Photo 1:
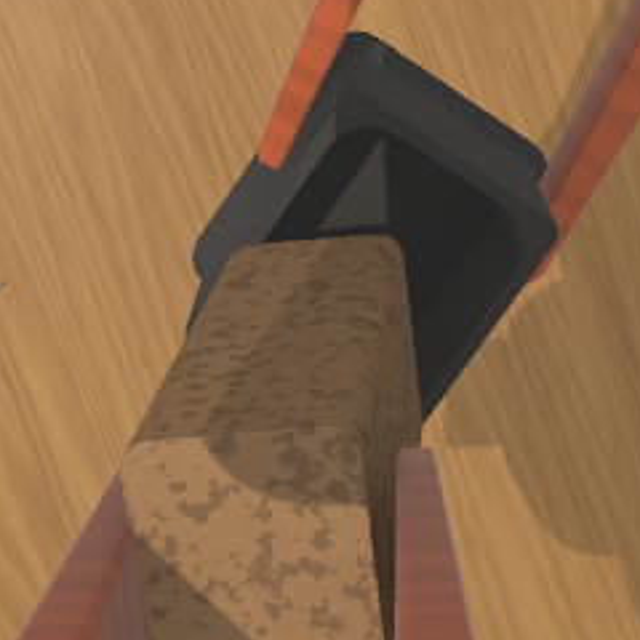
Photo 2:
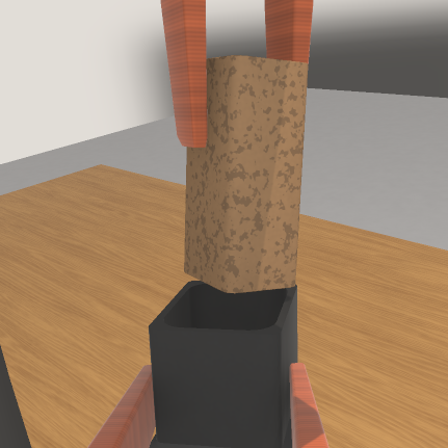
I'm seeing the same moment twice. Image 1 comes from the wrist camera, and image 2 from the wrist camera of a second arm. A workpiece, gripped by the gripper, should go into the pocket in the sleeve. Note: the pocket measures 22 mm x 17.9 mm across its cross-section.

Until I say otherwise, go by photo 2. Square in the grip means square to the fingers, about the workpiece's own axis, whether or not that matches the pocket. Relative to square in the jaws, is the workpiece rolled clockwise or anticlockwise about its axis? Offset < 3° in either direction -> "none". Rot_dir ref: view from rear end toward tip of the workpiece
anticlockwise
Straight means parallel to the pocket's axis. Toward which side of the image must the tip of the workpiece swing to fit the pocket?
Right
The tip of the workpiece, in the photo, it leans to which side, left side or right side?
left
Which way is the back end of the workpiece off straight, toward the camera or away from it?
Away from the camera, by 4°.
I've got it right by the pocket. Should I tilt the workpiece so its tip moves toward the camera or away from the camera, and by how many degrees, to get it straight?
Tip away from the camera, 4°
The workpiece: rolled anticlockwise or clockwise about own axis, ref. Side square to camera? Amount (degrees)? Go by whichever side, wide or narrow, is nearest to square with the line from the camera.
anticlockwise, 30°
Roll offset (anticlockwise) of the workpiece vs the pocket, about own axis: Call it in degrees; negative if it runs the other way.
+41
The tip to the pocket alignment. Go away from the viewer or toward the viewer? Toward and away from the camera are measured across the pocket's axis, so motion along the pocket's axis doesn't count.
toward
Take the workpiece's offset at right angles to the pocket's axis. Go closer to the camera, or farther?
Closer.
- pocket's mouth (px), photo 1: [371, 283]
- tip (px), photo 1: [326, 347]
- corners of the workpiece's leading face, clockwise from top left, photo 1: [223, 246], [400, 231], [425, 445], [254, 458]
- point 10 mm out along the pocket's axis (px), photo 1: [372, 322]
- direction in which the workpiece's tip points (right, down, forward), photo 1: [0.02, -0.28, 0.96]
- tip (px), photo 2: [238, 278]
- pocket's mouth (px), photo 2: [229, 304]
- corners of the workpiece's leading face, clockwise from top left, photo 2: [180, 270], [246, 265], [299, 286], [227, 294]
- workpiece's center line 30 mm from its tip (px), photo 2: [245, 100]
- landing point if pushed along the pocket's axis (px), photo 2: [238, 293]
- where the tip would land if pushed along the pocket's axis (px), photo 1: [326, 336]
